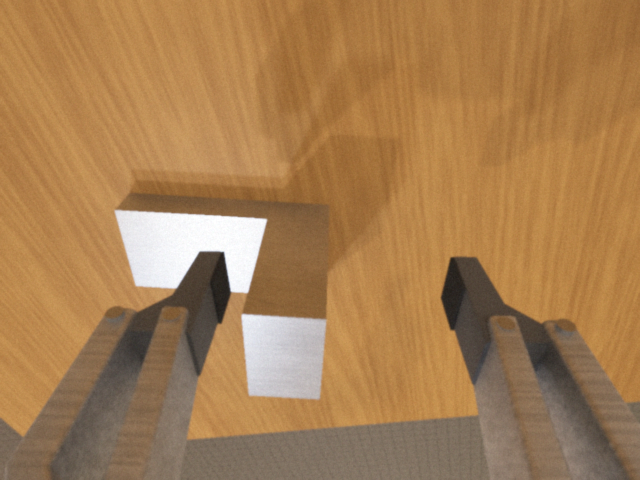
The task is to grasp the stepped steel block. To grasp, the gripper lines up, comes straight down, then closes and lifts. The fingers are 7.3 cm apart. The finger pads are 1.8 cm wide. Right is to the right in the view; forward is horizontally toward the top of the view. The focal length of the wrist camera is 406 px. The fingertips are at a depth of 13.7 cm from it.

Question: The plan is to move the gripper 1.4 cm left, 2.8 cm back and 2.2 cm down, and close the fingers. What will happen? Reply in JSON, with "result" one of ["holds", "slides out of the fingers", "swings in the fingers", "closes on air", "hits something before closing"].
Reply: {"result": "holds"}
